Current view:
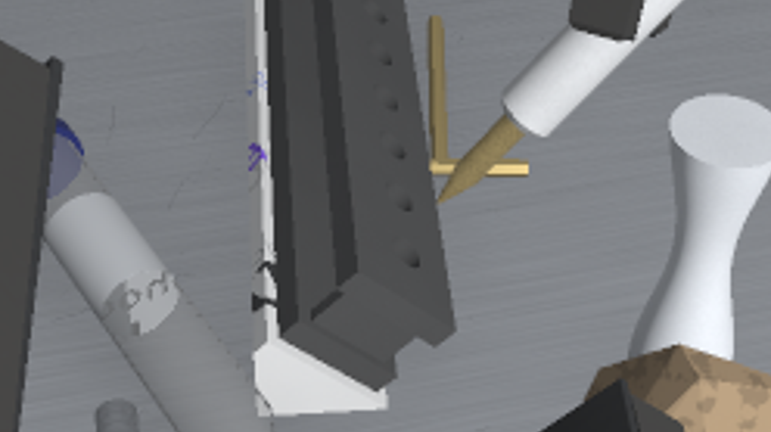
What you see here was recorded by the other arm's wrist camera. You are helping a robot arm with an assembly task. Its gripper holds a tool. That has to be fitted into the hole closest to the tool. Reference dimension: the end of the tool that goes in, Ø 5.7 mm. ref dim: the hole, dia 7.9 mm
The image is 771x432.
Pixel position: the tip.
(438, 202)
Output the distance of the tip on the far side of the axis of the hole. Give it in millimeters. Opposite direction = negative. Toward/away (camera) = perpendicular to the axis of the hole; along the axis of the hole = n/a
1.7
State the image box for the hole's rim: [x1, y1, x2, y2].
[392, 236, 420, 268]
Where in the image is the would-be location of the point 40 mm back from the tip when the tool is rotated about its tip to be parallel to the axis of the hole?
(586, 80)
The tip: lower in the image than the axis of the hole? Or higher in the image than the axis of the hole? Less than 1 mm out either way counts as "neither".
higher
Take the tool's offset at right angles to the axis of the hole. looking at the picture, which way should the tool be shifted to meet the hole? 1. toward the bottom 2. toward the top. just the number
1
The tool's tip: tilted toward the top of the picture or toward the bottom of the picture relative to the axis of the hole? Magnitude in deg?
down, 6 deg
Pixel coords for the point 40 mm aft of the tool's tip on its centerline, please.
(572, 64)
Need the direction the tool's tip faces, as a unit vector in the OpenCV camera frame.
[-0.64, 0.64, 0.42]
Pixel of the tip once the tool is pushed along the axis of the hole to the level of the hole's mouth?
(398, 235)
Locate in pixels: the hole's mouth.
(406, 252)
